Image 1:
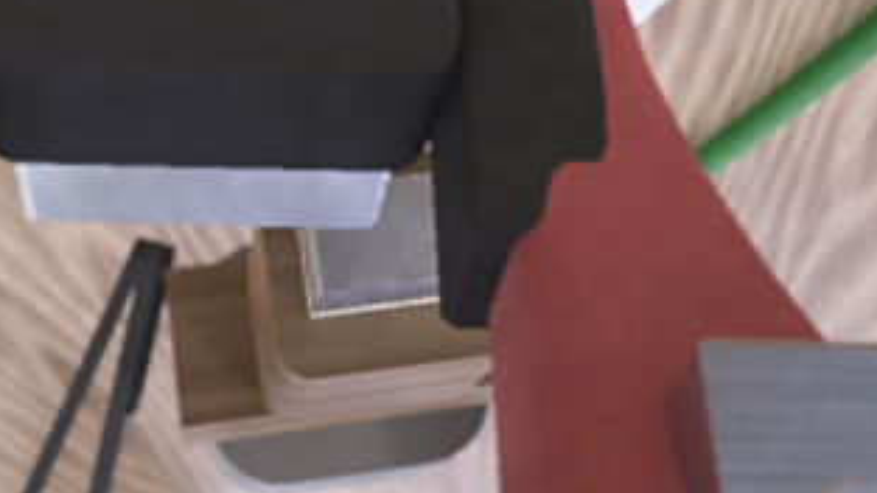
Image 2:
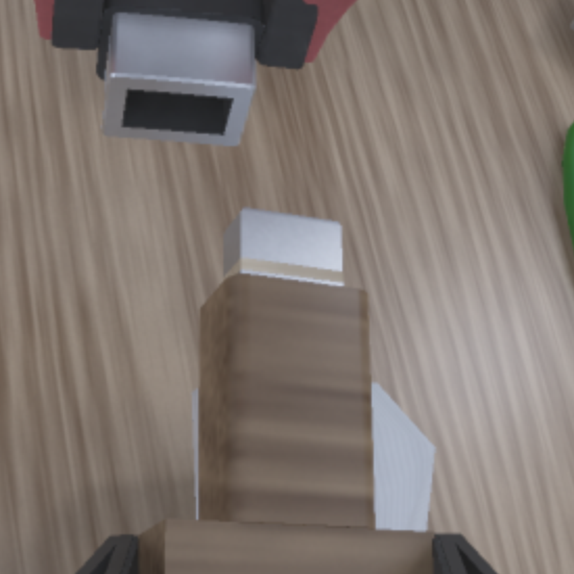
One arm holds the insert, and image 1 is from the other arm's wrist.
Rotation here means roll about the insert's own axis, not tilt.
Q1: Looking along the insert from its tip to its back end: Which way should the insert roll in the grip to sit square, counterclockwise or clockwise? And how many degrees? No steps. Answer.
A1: Clockwise, 21 deg
